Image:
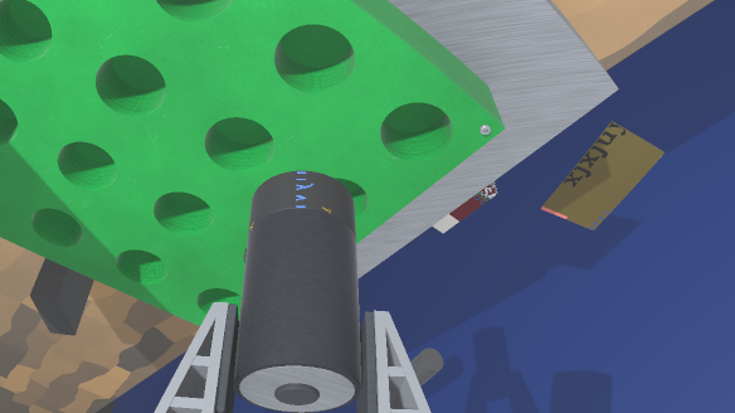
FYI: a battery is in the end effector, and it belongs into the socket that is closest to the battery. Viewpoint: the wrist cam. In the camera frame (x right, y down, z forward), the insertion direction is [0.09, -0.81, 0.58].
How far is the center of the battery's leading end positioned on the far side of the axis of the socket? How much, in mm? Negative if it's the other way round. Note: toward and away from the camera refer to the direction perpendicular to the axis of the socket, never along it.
8.1
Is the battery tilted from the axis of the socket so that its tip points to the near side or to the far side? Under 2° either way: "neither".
Near side
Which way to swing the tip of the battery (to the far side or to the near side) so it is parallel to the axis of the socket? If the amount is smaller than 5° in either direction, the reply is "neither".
neither
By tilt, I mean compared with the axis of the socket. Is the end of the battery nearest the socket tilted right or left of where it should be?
left
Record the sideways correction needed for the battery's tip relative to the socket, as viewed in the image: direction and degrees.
Right, 2°
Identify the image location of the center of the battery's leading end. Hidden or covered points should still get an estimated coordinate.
(302, 206)
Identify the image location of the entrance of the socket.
(314, 60)
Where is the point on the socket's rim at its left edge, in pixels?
(274, 57)
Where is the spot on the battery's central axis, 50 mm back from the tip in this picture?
(297, 391)
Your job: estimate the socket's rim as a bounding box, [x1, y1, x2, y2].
[274, 24, 355, 93]
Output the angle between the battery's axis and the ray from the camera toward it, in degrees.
48°
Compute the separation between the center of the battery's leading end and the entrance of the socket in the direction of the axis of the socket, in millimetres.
62.8 mm
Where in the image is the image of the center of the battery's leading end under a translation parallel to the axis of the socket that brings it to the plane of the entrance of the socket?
(311, 80)
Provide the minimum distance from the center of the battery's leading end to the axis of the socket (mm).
8.1 mm
